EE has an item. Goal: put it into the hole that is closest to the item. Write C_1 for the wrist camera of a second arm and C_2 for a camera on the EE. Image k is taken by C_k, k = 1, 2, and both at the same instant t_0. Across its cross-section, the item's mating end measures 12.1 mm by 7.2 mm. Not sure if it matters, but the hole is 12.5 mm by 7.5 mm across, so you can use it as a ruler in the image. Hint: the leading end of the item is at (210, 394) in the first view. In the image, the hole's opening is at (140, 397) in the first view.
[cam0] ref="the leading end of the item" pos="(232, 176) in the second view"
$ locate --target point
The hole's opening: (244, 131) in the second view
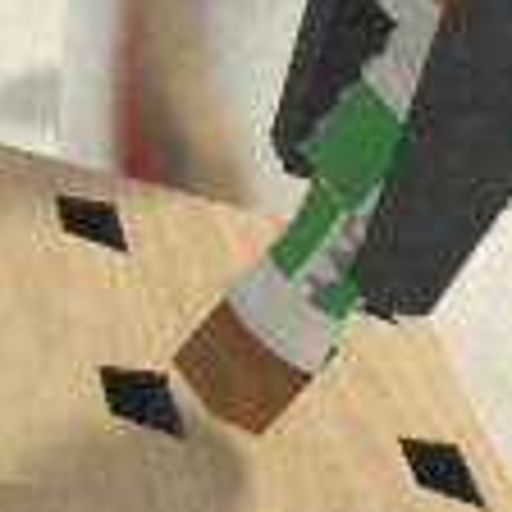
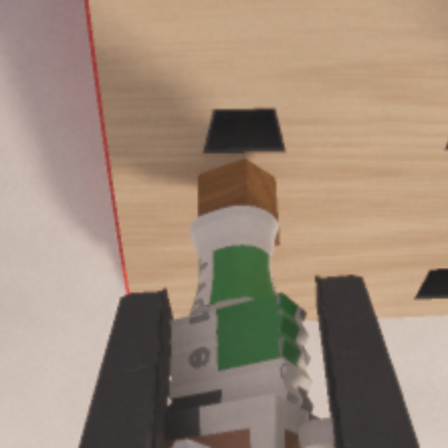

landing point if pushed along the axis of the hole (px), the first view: (198, 421)
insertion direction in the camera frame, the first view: [-0.32, 0.74, 0.59]
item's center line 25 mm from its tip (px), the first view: (369, 214)
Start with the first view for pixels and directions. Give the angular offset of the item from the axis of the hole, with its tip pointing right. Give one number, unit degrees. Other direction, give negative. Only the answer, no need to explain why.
-17
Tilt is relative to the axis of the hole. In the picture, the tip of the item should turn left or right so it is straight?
right
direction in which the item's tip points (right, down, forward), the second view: [-0.01, -0.85, 0.53]
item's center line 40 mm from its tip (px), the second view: (239, 417)
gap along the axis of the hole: 3.5 mm
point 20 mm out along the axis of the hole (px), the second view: (248, 210)
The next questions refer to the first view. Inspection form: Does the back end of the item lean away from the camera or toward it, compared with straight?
The back end leans 7° away from the camera.
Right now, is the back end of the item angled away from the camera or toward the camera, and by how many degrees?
Away from the camera, 7 degrees
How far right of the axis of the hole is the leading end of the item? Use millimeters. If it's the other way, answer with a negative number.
6.8
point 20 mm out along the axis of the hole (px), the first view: (208, 233)
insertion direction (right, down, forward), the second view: [0.00, -0.63, 0.77]
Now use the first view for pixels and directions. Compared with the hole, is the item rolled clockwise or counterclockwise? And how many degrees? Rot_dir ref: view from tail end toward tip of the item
counterclockwise, 29°
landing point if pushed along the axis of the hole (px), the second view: (232, 163)
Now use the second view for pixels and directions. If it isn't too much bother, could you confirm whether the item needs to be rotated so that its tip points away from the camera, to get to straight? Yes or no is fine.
Yes
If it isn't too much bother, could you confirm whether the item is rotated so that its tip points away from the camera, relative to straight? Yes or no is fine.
No
